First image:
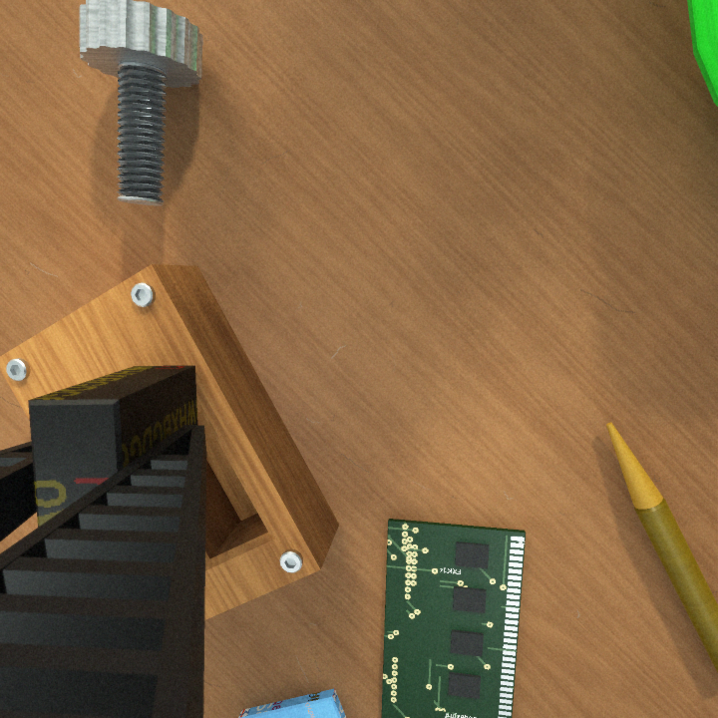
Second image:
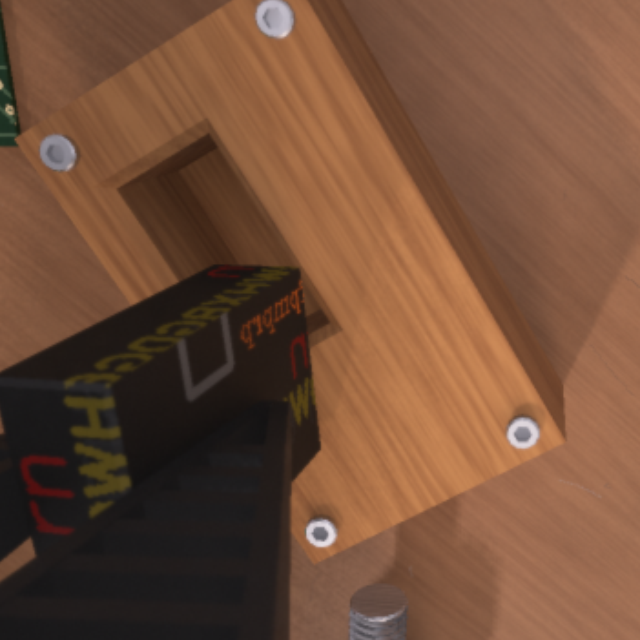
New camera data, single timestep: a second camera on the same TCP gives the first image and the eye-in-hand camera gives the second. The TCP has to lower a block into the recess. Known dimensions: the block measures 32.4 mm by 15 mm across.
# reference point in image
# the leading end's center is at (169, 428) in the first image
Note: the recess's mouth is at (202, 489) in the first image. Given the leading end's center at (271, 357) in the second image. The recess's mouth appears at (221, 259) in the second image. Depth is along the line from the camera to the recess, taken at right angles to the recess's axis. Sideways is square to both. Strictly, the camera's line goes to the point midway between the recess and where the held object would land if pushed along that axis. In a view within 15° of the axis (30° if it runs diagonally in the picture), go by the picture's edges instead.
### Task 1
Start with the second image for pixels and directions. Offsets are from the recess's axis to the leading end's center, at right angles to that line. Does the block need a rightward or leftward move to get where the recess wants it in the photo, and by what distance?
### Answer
Leftward, 8 mm
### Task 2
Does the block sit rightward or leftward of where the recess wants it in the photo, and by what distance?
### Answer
Rightward, 8 mm
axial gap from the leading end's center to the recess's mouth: 2 mm
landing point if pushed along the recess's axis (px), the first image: (172, 426)
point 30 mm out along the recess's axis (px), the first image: (140, 545)
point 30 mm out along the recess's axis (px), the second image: (131, 313)
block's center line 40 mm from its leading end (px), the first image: (96, 481)
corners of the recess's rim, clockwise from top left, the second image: (110, 190), (204, 133), (327, 326), (236, 375)
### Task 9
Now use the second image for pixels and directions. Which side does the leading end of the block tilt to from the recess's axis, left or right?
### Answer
right
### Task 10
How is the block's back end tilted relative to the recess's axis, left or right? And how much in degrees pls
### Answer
left, 9 deg
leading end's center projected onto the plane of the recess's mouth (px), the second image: (274, 353)
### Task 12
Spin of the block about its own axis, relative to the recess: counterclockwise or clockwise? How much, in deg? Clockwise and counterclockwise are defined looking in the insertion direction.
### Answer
clockwise, 28 deg
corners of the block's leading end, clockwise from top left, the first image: (138, 368), (193, 367), (198, 487), (145, 488)
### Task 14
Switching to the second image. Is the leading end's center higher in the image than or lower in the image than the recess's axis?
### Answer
lower
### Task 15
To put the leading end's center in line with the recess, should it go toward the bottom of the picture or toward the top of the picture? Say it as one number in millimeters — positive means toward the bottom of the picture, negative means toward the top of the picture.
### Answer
-16
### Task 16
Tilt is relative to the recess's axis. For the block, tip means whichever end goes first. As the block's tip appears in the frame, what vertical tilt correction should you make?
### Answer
Tip tilted down
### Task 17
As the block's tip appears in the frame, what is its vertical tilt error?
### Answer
Tip tilted up
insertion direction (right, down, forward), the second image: [0.03, -0.28, 0.96]
